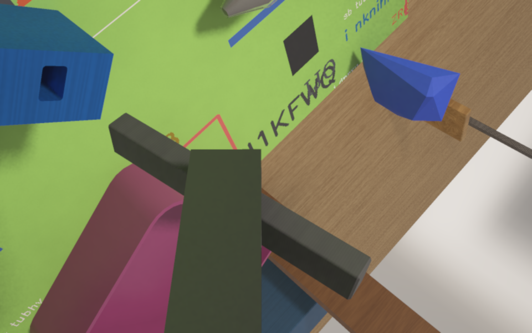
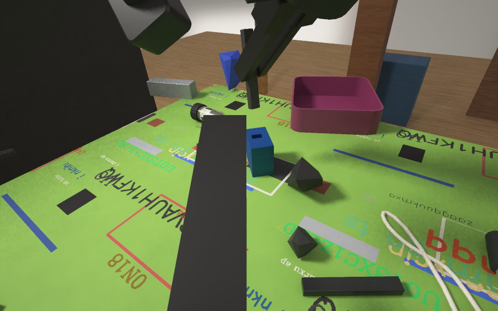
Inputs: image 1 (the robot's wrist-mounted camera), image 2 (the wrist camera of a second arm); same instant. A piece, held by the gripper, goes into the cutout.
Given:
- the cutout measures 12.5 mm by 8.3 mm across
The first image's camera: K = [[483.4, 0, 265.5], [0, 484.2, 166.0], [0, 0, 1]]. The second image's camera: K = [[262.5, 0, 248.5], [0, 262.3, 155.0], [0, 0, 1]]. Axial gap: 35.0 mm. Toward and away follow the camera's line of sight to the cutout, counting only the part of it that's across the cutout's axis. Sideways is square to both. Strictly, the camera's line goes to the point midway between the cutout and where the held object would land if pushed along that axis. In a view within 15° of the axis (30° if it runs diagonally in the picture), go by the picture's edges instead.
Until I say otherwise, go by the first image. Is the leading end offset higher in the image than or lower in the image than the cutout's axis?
higher
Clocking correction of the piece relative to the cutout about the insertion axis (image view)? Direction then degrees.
CW 26 deg
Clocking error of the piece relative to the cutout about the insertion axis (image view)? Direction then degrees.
CCW 26 deg
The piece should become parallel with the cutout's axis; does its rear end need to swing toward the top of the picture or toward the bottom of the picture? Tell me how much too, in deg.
10 deg down
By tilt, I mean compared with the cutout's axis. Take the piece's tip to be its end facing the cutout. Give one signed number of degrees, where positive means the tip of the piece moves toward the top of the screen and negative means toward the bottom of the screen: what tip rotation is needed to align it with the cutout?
10
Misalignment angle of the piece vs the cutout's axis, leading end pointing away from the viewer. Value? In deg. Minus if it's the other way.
-10
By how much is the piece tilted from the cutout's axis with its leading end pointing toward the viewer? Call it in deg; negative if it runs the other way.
10
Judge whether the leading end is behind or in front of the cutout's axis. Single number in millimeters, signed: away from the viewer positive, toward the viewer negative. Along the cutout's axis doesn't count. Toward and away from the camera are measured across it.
1.5
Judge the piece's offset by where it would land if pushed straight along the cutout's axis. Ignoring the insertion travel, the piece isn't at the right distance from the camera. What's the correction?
Bring it closer to the camera.
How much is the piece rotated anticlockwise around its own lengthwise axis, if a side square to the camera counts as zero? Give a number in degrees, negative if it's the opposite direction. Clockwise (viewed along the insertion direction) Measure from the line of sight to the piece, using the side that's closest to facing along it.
-31
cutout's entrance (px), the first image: [53, 83]
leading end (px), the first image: [119, 131]
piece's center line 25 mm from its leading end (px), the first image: [184, 171]
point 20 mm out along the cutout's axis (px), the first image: [83, 112]
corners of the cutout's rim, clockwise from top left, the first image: [42, 65], [68, 66], [62, 100], [37, 101]
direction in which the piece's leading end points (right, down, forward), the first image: [-0.82, -0.47, 0.32]
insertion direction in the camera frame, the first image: [-0.68, -0.53, 0.50]
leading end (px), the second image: [254, 108]
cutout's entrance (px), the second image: [256, 136]
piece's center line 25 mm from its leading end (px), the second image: [252, 85]
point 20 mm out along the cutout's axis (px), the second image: [256, 121]
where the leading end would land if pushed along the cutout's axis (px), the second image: [255, 135]
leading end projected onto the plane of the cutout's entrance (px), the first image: [63, 79]
